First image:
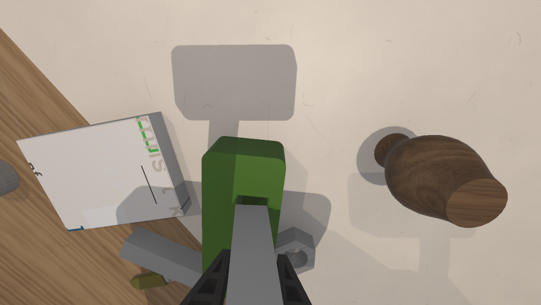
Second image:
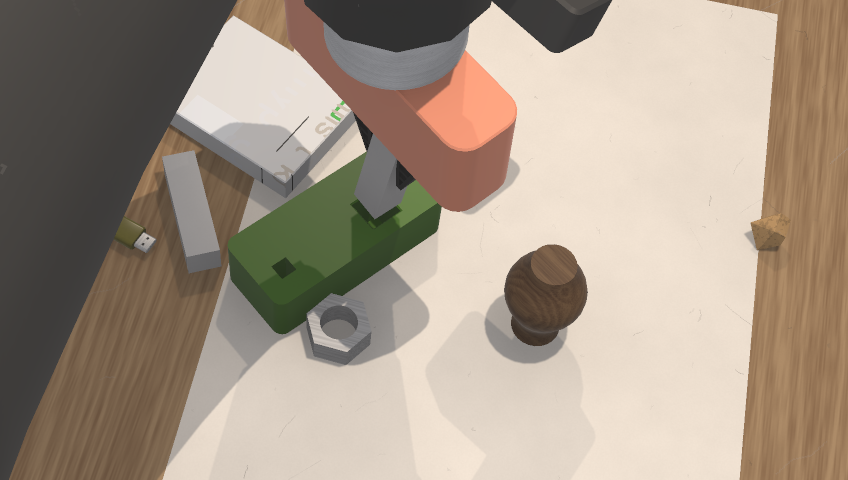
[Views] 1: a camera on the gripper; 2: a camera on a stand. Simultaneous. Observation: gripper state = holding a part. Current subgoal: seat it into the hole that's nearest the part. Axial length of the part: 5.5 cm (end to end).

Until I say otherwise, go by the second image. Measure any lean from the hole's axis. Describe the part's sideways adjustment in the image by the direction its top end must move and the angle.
Left, 6.9°
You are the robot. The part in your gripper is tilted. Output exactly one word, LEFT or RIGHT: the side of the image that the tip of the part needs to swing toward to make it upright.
RIGHT
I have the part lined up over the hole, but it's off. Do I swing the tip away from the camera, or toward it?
Toward the camera.
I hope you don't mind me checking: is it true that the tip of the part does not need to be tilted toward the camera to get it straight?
No
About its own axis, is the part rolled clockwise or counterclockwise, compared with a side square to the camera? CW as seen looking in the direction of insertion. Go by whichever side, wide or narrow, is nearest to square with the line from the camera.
clockwise
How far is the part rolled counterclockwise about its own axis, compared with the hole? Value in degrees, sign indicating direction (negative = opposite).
0.0
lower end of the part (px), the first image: (250,218)
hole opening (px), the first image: (251,210)
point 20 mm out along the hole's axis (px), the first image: (247,237)
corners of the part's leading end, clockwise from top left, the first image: (235,204), (267,205), (264,232), (233,231)
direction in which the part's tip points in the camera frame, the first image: [-0.08, -0.29, 0.96]
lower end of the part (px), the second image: (377,198)
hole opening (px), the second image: (376,207)
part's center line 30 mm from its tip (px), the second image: (389,165)
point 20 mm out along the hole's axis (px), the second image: (378,183)
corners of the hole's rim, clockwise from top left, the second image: (351,204), (378,186), (400,210), (373,228)
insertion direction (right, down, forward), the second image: [-0.08, 0.51, 0.86]
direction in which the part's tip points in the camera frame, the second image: [-0.19, 0.45, 0.87]
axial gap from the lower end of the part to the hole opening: 7.3 mm
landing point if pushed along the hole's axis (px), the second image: (376,207)
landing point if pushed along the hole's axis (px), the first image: (251,209)
